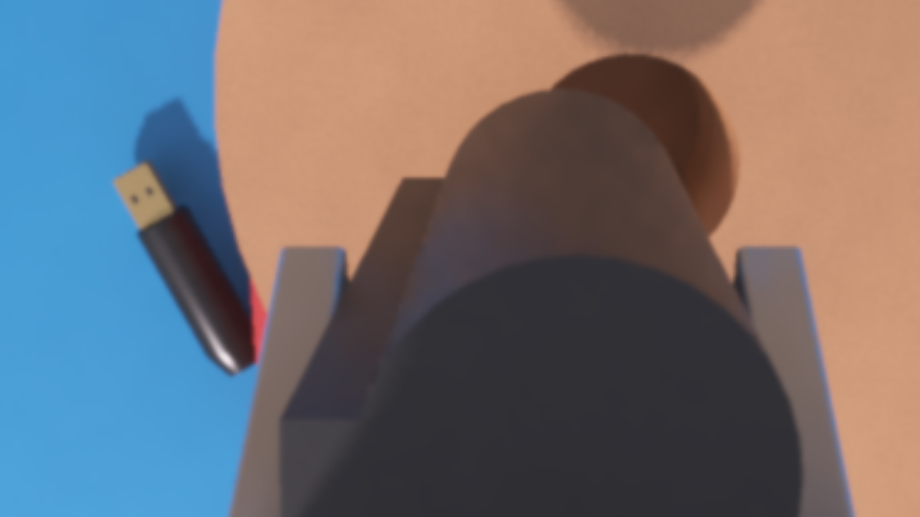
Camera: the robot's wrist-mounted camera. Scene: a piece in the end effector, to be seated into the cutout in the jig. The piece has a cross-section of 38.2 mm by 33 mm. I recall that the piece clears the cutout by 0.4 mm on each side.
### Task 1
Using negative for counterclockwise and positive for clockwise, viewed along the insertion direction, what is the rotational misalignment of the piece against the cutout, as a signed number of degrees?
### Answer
+3°
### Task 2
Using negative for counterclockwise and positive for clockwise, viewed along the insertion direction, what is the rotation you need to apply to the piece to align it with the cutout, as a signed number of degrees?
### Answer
-3°
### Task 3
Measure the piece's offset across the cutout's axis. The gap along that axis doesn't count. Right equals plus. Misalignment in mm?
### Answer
-12 mm
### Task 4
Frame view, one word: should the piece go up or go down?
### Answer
up
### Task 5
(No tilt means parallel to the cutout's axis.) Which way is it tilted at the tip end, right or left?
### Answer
right
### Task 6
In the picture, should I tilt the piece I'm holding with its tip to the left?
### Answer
Yes
